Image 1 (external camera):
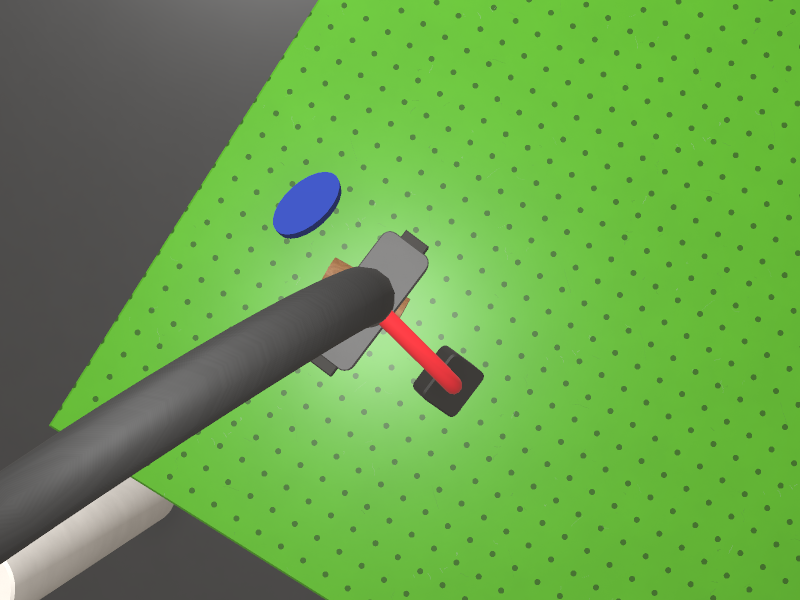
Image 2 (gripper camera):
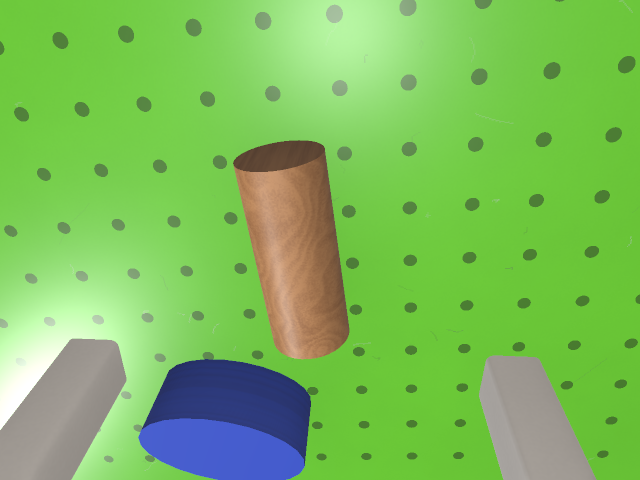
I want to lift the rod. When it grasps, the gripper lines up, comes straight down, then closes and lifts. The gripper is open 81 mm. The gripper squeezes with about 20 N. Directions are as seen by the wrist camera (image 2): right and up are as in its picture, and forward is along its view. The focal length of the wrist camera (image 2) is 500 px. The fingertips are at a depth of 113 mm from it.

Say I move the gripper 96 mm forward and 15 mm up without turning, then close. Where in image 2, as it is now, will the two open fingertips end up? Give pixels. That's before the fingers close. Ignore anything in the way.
(214, 269) and (407, 275)

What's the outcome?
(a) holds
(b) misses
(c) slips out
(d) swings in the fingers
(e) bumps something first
a

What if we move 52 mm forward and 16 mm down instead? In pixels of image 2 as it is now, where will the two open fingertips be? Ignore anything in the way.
(185, 368) and (429, 379)

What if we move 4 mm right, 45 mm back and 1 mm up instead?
(28, 429) and (620, 460)

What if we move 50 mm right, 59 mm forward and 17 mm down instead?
(334, 368) and (572, 378)

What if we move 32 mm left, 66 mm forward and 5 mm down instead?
(108, 330) and (330, 339)

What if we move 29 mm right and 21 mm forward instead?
(261, 340) and (565, 352)

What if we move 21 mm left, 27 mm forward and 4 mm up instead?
(89, 320) and (374, 331)

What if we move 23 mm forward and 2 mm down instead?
(157, 346) and (453, 358)
